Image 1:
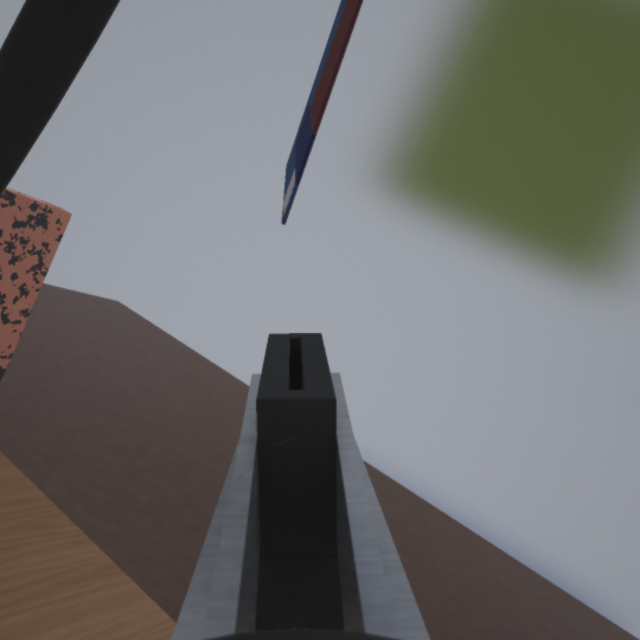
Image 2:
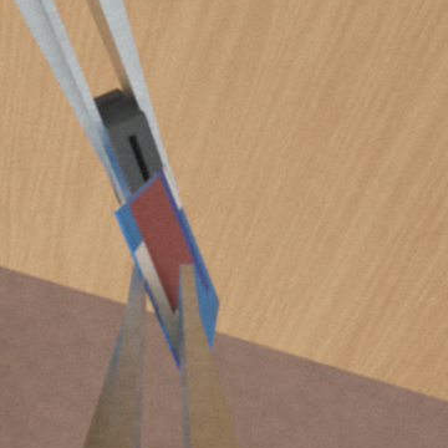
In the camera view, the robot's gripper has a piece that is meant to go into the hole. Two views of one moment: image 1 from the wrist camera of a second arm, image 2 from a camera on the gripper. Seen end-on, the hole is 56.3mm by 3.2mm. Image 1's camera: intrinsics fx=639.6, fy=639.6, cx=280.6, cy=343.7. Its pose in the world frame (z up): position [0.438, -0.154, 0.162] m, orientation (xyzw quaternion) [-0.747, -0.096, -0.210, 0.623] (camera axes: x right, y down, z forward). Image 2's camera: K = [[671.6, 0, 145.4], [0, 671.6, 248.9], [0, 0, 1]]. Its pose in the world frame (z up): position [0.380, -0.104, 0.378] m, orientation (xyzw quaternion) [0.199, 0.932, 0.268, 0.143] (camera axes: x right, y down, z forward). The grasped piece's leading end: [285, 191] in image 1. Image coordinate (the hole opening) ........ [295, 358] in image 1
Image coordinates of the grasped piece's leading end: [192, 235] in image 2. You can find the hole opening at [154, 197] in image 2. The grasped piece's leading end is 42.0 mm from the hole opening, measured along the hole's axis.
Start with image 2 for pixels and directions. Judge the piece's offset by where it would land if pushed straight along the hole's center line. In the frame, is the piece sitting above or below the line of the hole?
Below

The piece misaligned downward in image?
Yes

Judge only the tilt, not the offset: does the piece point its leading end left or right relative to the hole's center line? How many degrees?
right, 24°

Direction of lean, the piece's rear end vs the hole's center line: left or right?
left

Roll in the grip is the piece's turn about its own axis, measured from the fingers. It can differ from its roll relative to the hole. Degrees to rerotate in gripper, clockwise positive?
+22°

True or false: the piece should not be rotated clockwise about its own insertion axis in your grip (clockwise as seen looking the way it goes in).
False

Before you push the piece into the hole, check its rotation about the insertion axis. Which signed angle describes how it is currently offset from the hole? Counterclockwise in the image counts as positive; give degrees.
+2°

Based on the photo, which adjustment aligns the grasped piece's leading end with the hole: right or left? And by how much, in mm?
left, 2 mm

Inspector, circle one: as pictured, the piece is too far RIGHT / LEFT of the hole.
Right

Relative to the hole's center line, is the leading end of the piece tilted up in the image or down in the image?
down

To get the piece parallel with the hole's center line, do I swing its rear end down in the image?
yes
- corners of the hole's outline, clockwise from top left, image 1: [289, 337], [300, 337], [303, 389], [288, 389]
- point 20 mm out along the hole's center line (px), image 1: [294, 281]
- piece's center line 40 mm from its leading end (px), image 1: [343, 19]
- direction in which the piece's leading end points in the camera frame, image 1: [-0.32, 0.83, 0.45]
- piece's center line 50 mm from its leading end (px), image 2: [175, 273]
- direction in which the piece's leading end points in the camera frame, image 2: [0.16, -0.24, 0.96]
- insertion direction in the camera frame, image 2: [-0.26, -0.36, 0.90]
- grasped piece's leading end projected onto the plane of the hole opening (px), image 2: [160, 200]
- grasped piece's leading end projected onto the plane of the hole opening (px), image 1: [288, 356]

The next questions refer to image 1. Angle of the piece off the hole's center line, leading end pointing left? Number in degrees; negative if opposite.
20

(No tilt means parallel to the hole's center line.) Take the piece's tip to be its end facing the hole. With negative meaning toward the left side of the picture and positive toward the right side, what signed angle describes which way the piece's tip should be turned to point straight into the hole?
+20°
